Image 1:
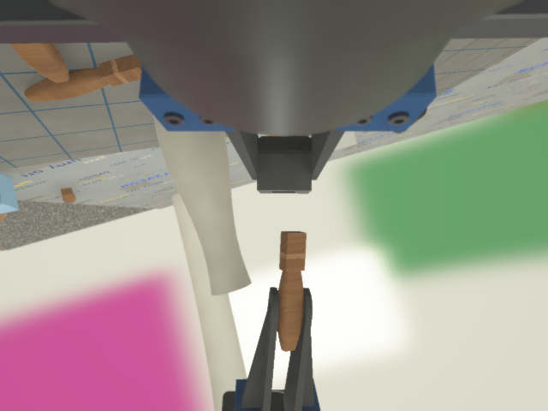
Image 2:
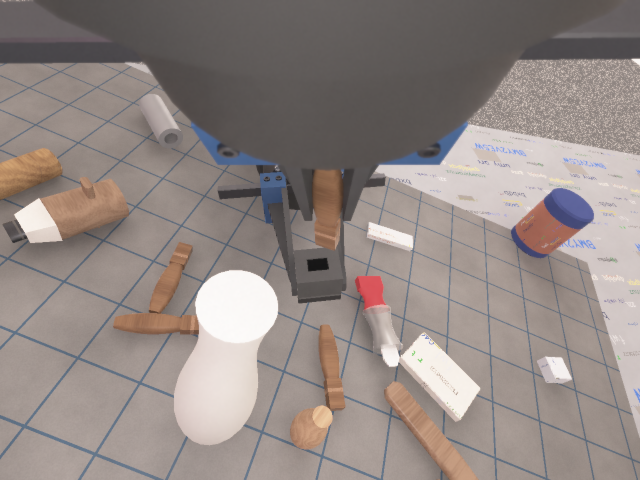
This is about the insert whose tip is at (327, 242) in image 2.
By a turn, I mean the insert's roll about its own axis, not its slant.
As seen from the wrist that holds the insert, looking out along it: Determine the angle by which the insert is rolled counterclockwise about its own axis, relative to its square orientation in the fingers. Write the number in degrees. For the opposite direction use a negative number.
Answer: -21
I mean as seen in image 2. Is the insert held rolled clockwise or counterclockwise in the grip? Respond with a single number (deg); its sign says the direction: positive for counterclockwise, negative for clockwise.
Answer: -21
